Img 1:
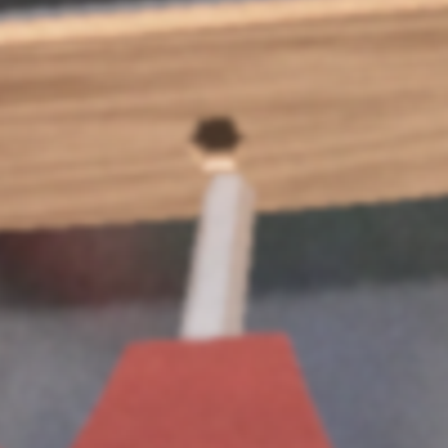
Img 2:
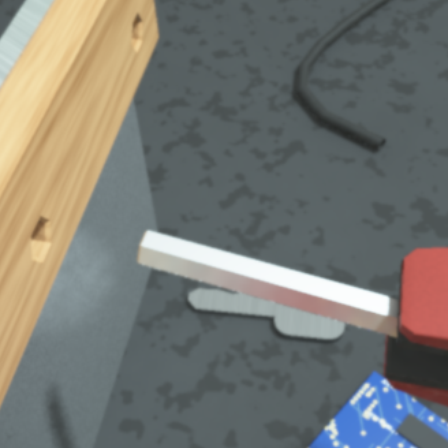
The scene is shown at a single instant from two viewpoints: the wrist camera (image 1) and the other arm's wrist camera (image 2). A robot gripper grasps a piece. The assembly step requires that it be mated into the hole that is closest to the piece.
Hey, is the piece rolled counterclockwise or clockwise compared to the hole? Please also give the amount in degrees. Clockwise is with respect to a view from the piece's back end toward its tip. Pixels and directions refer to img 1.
counterclockwise, 1°
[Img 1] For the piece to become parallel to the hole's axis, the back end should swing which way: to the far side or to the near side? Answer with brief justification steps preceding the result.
Tip at (229, 192)
20 mm back along its center line: (218, 278)
If it were straight, that would be at (229, 259)
The difference has a component of 20.8 px to the far side
At about 8.03 px/mm, that's 20.8 / 8.03 = 2.6 mm
Its back end leans asin(2.6 / 20) = 7° that way, so its tip points to the near side
Final answer: near side
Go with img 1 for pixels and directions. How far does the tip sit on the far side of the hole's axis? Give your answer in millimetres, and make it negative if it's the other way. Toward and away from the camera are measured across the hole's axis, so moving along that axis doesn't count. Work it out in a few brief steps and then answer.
Img 1: tip at (229, 192), hole at (216, 142)
Img 2: tip at (142, 247), hole at (41, 239)
Let g be the gap along the axis, d the offset away from img 1's camera, and s the offset to the right in img 1
s ≈ 1.8 mm
In img 1 it looks 6.2 mm out along the axis: 0.34 g + 0.94 d - 0.01 s = 6.2
In img 2 it looks 16.5 mm out along the axis: 0.91 g + 0.31 d + 0.27 s = 16.5
Solving: g = 17.5 mm, d = 0.3 mm
Final answer: 0.3
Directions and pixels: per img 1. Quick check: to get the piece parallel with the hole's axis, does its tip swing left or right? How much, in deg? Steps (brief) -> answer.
Tip at (229, 192)
20 mm back along its center line: (218, 278)
If it were straight, that would be at (229, 259)
The difference has a component of 10.9 px left
At about 8.95 px/mm, that's 10.9 / 8.95 = 1.2 mm
Its back end leans asin(1.2 / 20) = 3° that way, so its tip points right
Final answer: left, 3°
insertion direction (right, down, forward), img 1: [0.05, -0.17, 0.98]
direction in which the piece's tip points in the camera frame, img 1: [0.11, -0.30, 0.95]
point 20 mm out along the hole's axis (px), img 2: (154, 255)
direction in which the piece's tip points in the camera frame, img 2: [-0.95, -0.27, 0.16]
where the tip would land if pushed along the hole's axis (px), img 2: (45, 233)
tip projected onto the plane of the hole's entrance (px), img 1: (229, 145)
